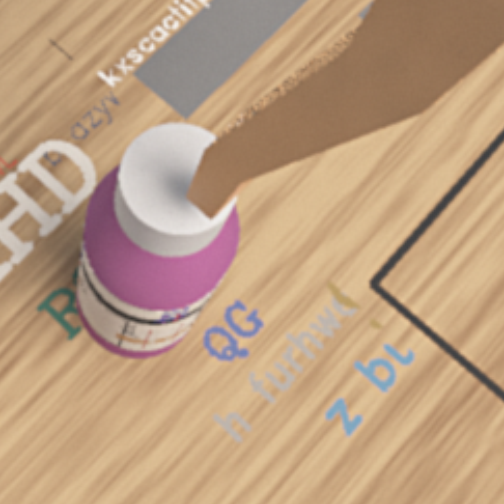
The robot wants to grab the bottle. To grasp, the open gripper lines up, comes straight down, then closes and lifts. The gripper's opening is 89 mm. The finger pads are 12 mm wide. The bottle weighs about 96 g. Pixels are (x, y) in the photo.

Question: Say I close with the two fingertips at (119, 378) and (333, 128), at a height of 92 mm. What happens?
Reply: A finger catches its edge, and pushes it aside.
